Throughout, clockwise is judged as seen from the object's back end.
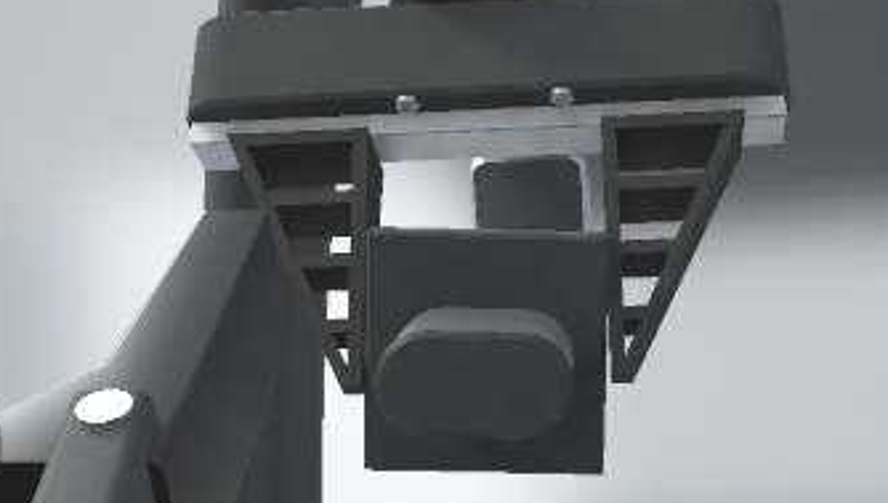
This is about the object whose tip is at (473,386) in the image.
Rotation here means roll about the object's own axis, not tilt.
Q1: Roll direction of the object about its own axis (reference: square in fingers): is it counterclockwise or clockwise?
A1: counterclockwise
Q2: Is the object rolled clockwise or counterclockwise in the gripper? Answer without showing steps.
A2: counterclockwise
